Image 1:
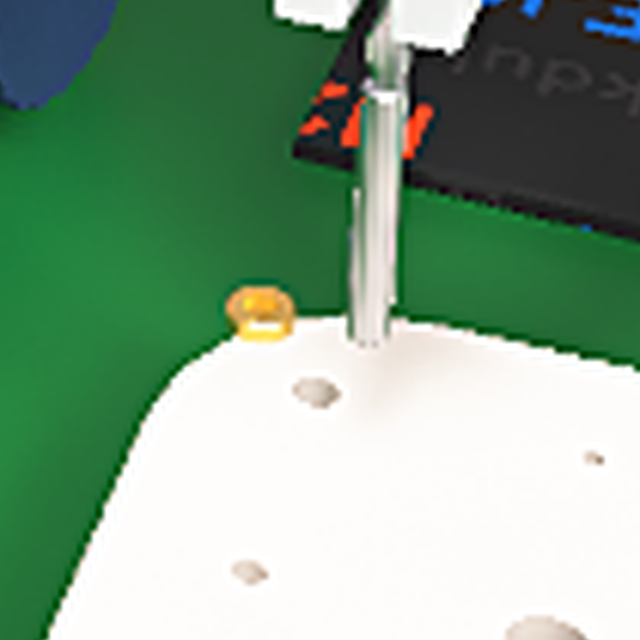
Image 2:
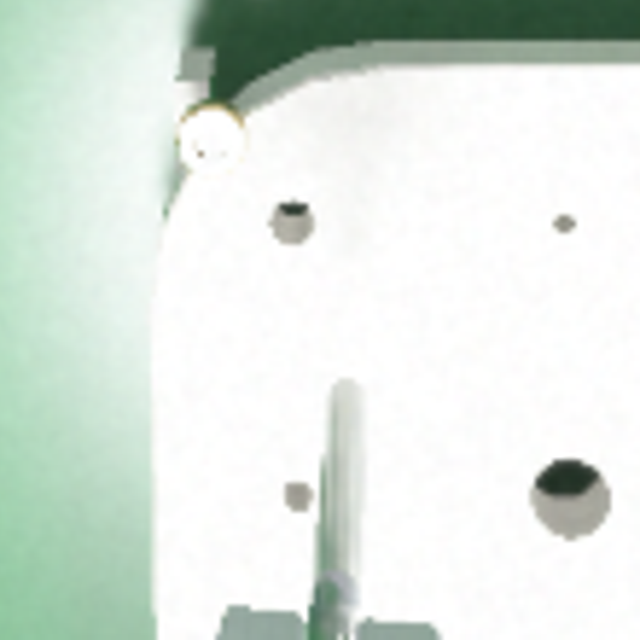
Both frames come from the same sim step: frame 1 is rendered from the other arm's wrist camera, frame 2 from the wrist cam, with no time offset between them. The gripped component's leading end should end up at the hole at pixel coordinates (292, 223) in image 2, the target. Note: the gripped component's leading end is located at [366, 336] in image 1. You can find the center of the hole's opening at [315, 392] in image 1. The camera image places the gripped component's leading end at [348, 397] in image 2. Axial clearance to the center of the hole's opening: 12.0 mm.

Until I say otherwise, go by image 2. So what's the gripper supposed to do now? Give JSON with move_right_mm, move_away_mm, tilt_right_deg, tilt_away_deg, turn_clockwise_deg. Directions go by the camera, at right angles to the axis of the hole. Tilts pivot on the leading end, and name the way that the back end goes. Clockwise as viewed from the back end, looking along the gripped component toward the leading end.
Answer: {"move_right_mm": -4.7, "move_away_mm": -7.2, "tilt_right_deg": 2, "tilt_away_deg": -1, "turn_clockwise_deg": 0}
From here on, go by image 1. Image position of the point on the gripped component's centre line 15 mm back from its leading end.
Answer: [379, 170]
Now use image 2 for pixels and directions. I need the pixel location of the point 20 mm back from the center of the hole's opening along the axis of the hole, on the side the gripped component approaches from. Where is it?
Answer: [285, 355]
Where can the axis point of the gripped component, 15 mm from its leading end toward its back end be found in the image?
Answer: [340, 524]
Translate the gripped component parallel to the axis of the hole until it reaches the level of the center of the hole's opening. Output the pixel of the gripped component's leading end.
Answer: [347, 314]
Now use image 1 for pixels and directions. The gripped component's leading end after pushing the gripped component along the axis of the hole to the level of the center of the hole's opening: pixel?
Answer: [349, 462]
